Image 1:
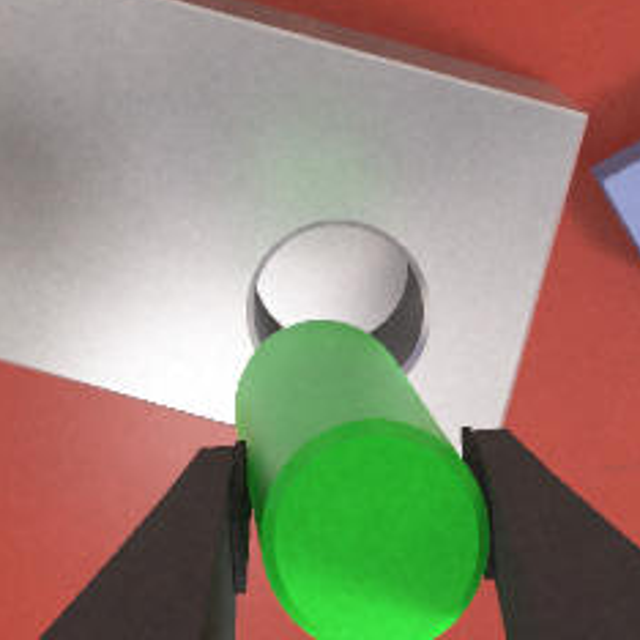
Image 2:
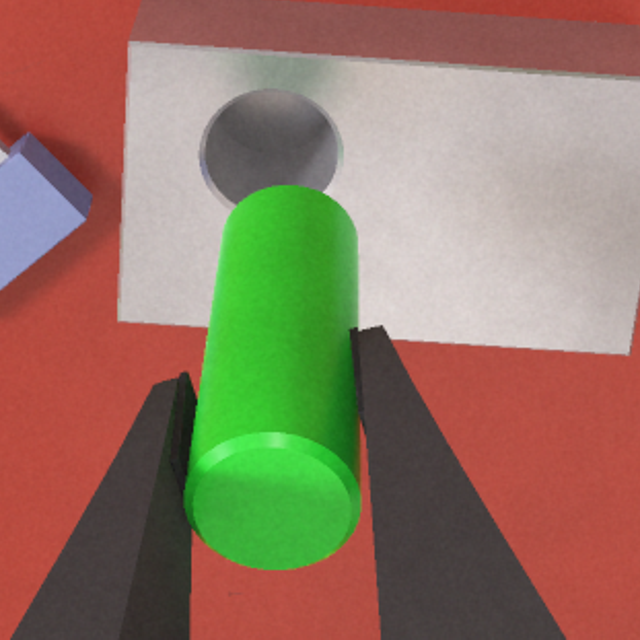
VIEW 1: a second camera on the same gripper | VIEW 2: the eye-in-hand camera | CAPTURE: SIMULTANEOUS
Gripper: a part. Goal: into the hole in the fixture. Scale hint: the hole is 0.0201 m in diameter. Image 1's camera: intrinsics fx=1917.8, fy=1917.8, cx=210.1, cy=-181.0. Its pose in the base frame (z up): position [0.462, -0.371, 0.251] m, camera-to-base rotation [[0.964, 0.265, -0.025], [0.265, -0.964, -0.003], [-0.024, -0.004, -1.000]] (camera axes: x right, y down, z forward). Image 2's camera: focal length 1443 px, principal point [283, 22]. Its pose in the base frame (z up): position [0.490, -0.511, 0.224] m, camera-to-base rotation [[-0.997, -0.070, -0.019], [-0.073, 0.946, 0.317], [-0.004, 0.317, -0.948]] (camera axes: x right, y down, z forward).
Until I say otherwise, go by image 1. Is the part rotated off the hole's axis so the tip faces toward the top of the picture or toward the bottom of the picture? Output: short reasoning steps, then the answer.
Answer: Tip at [320, 406]
30 mm back along its center line: [351, 480]
If it were straight, that would be at [331, 512]
The difference has a component of 31.9 px toward the top of the picture
At about 11.72 px/mm, that's 31.9 / 11.72 = 2.7 mm
Its rear end leans asin(2.7 / 30) = 5° that way, so its tip points toward the bottom of the picture
Final answer: Down
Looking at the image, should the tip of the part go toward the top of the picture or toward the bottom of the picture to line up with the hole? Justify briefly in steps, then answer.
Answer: Tip at [320, 406], hole at [338, 312]
Gap along the axis ≈ 31.4 mm
Pushed straight in, it lands at [311, 325]
Its miss has a component of 13.3 px toward the bottom of the picture
Scale that way ≈ 8.53 px/mm
Offset = 13.3 / 8.53 = 1.6 mm
Final answer: Up
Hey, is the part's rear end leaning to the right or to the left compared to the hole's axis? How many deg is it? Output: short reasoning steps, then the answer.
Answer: Tip at [320, 406]
30 mm back along its center line: [351, 480]
If it were straight, that would be at [331, 512]
The difference has a component of 19.6 px to the right
At about 11.72 px/mm, that's 19.6 / 11.72 = 1.7 mm
Its rear end leans asin(1.7 / 30) = 3° that way, so its tip points to the left
Final answer: 3° right
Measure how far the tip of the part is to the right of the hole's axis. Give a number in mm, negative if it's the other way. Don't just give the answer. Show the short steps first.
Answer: Tip at [320, 406], hole at [338, 312]
Gap along the axis ≈ 31.4 mm
Pushed straight in, it lands at [311, 325]
Its miss has a component of 26.9 px to the left
Scale that way ≈ 8.53 px/mm
Offset = 26.9 / 8.53 = 3.2 mm
Final answer: -3.2
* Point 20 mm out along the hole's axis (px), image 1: [346, 359]
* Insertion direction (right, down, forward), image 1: [0.02, 0.00, 1.00]
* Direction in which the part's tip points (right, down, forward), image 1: [-0.03, 0.09, 1.00]
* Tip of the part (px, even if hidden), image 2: [290, 240]
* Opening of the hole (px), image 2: [271, 156]
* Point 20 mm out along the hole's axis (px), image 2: [269, 215]
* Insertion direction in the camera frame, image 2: [0.00, -0.32, 0.95]
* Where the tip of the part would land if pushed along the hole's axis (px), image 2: [290, 143]
